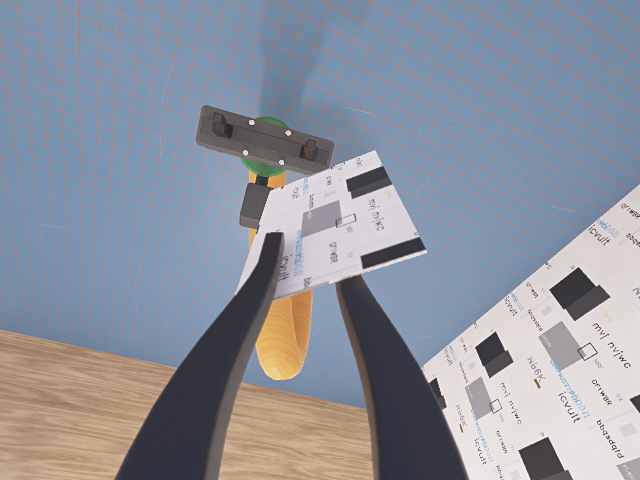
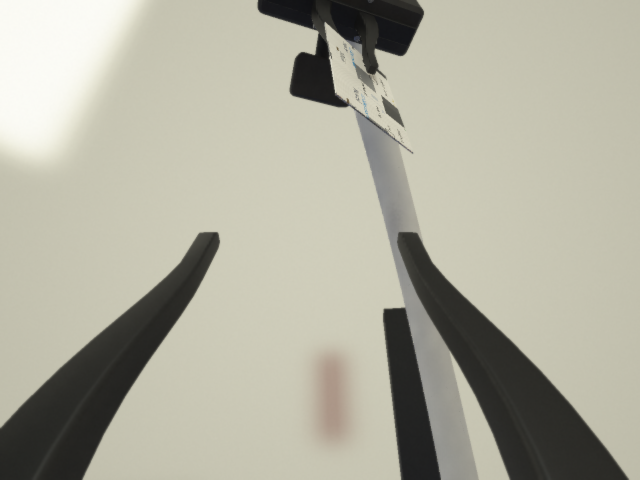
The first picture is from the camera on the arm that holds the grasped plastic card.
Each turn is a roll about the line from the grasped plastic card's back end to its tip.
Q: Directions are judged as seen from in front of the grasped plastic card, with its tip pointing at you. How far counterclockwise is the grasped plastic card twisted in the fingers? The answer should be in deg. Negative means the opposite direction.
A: -22
